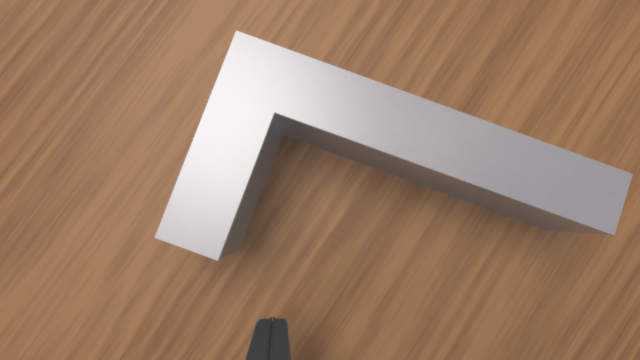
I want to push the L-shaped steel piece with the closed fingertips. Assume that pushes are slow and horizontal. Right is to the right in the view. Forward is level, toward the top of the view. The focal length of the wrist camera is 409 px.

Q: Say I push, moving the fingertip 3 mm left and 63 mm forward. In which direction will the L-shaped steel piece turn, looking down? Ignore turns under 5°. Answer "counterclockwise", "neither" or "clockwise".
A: clockwise

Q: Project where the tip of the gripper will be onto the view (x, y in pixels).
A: (264, 96)

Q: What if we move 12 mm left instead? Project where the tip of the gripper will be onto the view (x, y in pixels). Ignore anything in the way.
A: (230, 325)
